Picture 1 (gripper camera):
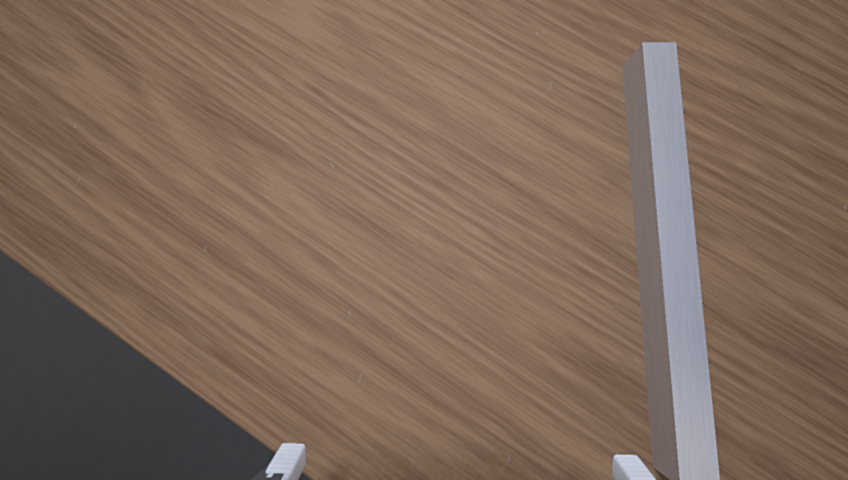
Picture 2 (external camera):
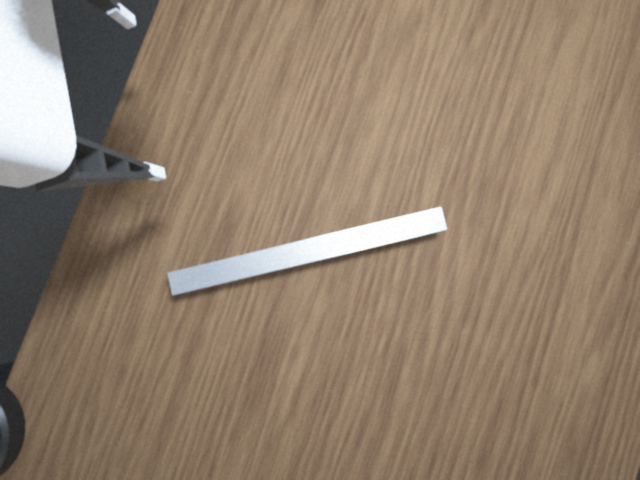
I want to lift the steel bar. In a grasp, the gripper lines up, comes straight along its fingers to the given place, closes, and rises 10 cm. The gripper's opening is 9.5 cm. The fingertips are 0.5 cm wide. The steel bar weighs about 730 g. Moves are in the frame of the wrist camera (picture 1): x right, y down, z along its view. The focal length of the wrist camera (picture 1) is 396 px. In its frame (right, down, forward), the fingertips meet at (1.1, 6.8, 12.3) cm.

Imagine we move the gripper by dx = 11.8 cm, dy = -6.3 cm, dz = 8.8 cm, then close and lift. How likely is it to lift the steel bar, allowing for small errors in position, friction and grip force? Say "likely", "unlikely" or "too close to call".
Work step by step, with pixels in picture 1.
Open fingertips: (576, 247) and (756, 252)
Their height above the table: 1.2 cm
Way in: clear.
The fingers overlap it by 1.2 cm from their tips.
Width at the pads: 1.7 cm
Once gripped, the pads press on it head-on.
Weight: about 730 g
Center of mass: (664, 248)
The pads can hold that.
Answer: likely
